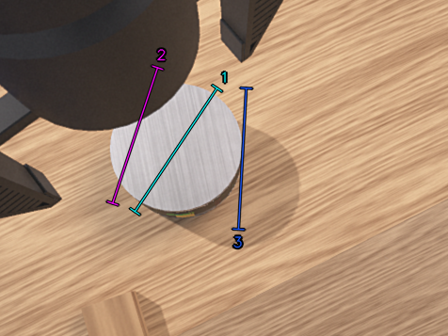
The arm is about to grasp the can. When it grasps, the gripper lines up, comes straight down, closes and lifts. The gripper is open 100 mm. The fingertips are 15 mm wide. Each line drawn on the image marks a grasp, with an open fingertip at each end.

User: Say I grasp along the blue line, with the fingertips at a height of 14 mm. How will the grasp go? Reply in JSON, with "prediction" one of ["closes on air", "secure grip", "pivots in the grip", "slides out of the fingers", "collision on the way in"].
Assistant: {"prediction": "slides out of the fingers"}
